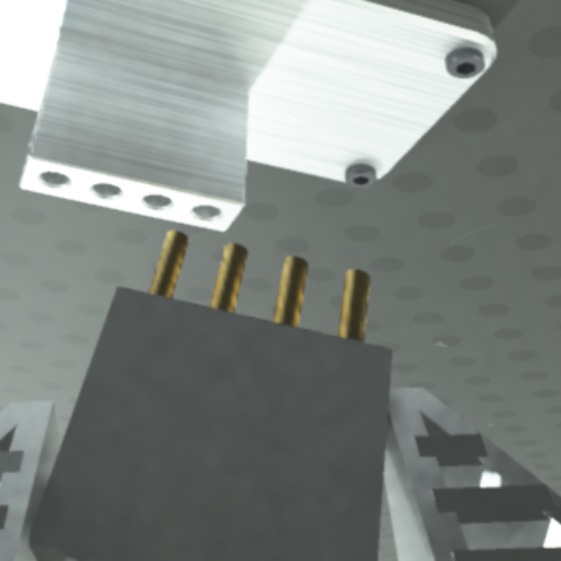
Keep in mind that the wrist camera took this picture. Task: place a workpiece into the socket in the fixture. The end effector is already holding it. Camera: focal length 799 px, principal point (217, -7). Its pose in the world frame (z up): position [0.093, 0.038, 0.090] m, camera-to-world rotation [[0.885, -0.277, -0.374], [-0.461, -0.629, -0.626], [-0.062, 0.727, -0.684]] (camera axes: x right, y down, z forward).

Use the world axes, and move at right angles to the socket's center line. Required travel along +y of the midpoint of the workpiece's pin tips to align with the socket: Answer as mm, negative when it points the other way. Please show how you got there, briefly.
Move right ≈ -19.6 mm, along [0.86, -0.52, 0.00]
Move to the far side ≈ 11.3 mm, along [-0.52, -0.86, 0.00]
y: -19.6 × -0.52 + 11.3 × -0.86 = 0.5 mm
Answer: 0.5
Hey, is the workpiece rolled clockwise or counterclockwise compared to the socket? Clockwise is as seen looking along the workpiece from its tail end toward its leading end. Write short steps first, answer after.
Across its leading end, its midline runs from (168, 235) to (368, 278)
Matched to the socket, that would run from (172, 217) to (359, 294)
So it's rolled about 19° counterclockwise
Answer: Counterclockwise
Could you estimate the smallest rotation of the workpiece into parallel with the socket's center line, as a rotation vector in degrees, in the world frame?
[10, 6, 0]
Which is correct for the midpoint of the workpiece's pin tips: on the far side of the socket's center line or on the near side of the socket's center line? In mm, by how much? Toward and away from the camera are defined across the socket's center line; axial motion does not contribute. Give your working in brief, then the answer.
Leading end at (266, 256), socket at (131, 197)
Gap along the axis ≈ 13.0 mm
Pushed straight in, it lands at (268, 169)
Its miss has a component of 39.2 px to the near side
Scale that way ≈ 3.46 px/mm
Offset = 39.2 / 3.46 = 11.3 mm
Answer: Near side, 11.3 mm
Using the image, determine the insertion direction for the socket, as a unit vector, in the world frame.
[0.00, 0.00, -1.00]
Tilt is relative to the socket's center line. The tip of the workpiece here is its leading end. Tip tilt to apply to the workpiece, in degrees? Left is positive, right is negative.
+10°
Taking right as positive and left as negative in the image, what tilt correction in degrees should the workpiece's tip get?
-10°
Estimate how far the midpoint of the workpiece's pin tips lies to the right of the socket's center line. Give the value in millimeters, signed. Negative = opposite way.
19.6
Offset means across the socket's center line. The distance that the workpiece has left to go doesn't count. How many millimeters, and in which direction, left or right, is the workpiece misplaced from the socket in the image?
19.6 mm, right
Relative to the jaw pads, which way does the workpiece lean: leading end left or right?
Right
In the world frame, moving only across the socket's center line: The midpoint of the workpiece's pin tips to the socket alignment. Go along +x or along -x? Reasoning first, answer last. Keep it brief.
Move right ≈ -19.6 mm, along [0.86, -0.52, 0.00]
Move to the far side ≈ 11.3 mm, along [-0.52, -0.86, 0.00]
x: -19.6 × 0.86 + 11.3 × -0.52 = -22.7 mm
Answer: -x
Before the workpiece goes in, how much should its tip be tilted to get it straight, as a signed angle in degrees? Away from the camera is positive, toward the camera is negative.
-5°
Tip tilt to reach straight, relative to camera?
5° toward the camera.
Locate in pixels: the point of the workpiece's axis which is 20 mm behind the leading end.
(233, 411)
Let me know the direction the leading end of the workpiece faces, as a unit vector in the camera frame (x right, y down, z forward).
[0.23, -0.64, 0.74]
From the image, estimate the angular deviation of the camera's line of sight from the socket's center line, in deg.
62 degrees
